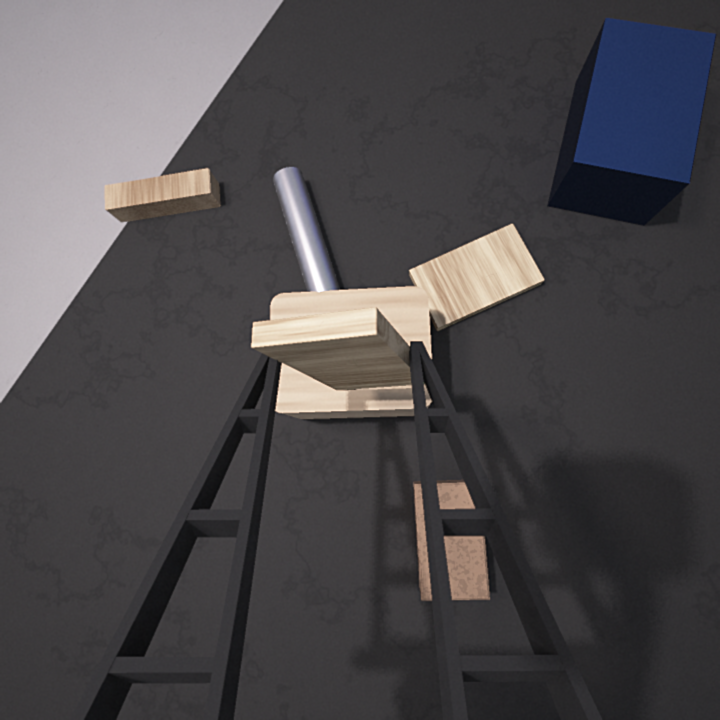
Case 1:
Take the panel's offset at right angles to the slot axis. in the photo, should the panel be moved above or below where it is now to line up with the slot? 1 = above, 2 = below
1
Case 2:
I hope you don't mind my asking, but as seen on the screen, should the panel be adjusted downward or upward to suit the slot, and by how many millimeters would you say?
Upward, 4 mm
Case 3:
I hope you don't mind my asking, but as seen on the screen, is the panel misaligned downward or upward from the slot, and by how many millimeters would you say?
Downward, 4 mm
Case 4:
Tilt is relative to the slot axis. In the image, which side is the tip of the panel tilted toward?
Right
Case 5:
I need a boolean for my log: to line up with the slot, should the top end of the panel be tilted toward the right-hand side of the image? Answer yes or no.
yes
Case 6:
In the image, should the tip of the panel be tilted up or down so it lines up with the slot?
up
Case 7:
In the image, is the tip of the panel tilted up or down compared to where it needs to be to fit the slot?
down
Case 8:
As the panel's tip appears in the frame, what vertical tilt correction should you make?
Tip tilted up
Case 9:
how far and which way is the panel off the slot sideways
2 mm right
